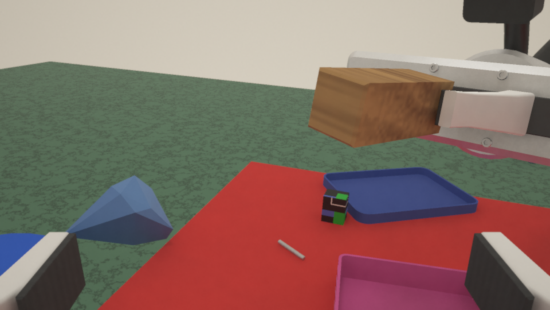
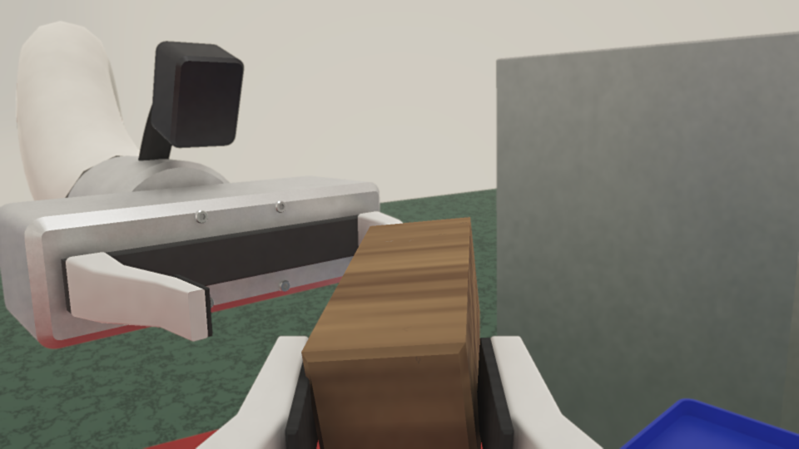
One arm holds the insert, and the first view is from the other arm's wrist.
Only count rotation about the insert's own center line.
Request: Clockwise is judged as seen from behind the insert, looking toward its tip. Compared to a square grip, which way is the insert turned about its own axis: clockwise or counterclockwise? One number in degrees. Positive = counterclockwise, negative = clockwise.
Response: 7
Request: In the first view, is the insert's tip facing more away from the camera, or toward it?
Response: toward
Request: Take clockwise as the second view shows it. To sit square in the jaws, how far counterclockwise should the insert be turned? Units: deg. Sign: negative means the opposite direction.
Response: -7
